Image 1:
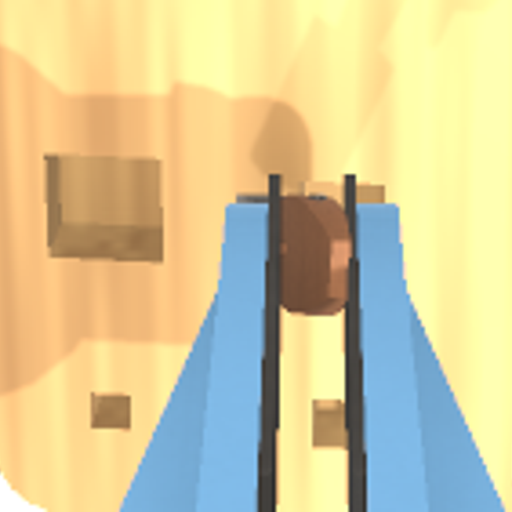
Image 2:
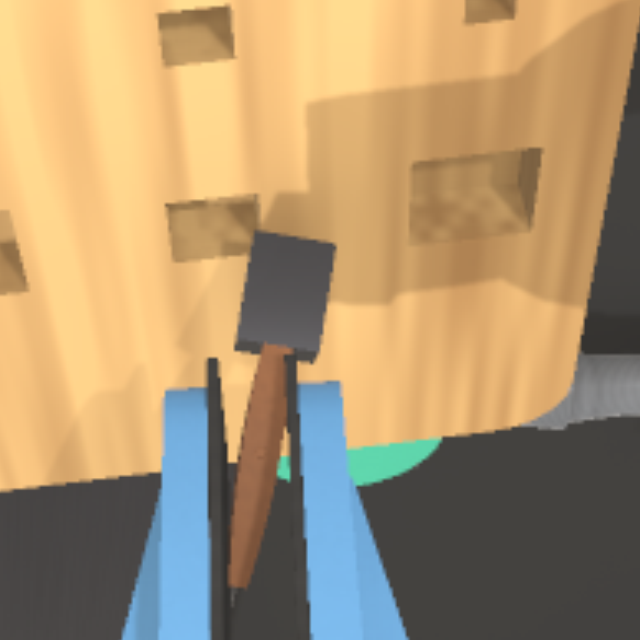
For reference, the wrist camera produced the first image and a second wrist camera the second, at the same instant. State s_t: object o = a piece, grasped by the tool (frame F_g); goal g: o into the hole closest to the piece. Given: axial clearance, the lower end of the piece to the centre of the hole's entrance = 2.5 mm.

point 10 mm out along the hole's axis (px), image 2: (229, 331)
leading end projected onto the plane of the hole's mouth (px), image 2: (288, 219)
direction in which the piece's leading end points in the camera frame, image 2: [0.16, -0.98, 0.13]
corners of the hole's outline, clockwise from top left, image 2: (165, 203), (259, 192), (262, 252), (173, 263)
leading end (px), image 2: (293, 244)
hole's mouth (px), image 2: (215, 228)

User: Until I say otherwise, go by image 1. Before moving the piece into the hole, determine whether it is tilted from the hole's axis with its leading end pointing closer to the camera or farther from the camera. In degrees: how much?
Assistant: 30° farther

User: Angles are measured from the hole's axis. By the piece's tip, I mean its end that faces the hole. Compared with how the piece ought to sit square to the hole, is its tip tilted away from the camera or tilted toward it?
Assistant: Away from the camera
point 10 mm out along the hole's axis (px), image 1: (331, 291)

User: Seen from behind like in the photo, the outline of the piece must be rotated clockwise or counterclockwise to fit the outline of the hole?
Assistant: counterclockwise

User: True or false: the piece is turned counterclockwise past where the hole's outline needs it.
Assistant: False
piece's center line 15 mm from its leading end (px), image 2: (261, 438)

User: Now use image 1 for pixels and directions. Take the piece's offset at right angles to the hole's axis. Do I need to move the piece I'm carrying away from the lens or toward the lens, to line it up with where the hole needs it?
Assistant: I need to move it toward the lens.
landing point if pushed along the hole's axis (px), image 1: (273, 217)
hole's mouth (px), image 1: (341, 220)
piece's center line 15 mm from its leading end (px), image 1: (307, 253)
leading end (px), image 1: (270, 234)

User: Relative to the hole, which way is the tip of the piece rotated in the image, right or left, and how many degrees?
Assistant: Left, 12 degrees

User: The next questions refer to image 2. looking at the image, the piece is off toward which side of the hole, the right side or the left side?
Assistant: the right side
